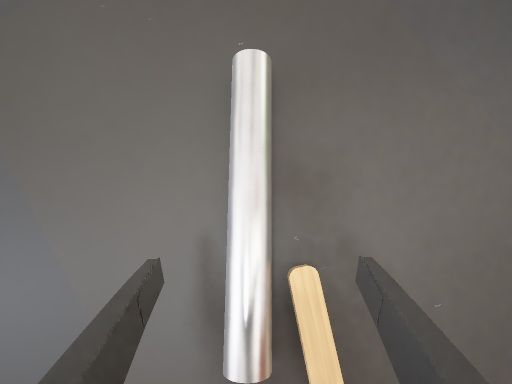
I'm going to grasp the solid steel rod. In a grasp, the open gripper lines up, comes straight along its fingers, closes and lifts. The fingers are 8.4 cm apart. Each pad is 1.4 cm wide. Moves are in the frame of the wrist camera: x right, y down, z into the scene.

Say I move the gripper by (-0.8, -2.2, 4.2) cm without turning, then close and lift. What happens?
It slips out of the fingers as they lift.

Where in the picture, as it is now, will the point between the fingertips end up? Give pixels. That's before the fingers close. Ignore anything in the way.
(245, 211)

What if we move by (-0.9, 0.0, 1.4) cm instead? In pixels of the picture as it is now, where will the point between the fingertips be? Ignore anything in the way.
(240, 261)

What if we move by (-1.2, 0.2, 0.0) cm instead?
(232, 274)
